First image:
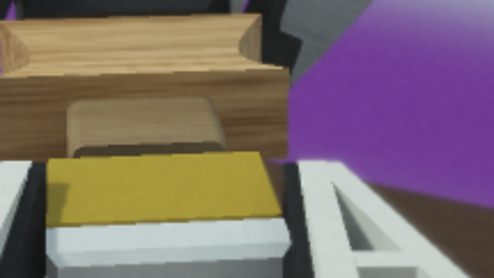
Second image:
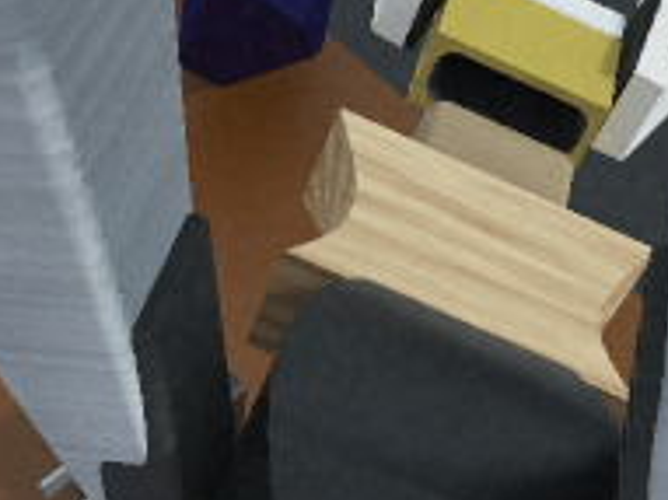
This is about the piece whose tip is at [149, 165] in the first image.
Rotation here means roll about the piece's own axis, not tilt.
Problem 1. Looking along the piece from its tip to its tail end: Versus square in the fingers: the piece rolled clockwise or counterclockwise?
Counterclockwise

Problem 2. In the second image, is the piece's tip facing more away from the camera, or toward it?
Away
